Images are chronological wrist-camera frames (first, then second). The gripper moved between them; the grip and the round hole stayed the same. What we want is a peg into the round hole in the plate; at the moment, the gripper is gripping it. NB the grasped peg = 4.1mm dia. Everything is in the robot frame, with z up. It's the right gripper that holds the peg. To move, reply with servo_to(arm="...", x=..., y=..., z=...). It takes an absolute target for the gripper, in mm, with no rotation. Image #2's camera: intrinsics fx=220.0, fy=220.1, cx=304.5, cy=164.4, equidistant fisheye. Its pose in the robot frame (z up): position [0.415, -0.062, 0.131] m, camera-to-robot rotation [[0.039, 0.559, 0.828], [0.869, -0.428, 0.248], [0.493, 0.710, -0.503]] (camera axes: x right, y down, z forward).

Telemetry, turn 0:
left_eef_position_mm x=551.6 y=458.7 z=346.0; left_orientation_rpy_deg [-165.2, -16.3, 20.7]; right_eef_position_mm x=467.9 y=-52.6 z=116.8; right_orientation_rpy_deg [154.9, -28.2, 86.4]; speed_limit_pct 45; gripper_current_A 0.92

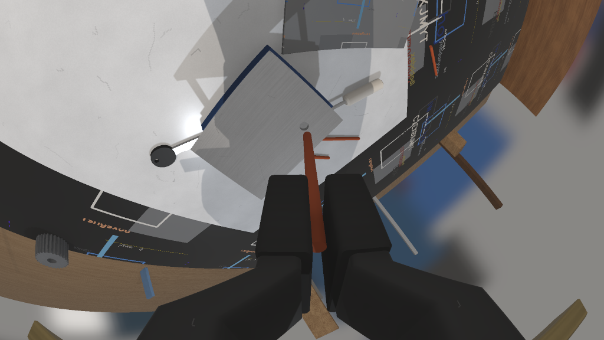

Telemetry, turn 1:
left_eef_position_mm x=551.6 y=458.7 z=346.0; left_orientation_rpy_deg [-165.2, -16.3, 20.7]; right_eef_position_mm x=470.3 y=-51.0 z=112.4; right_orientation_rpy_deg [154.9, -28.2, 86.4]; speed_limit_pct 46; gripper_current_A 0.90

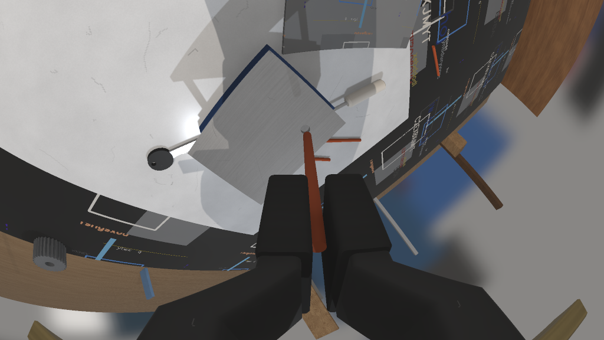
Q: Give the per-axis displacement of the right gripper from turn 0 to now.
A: x=2.4 y=1.6 z=-4.4
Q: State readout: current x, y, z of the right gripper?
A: x=470.3 y=-51.0 z=112.4
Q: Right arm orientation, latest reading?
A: [154.9, -28.2, 86.4]
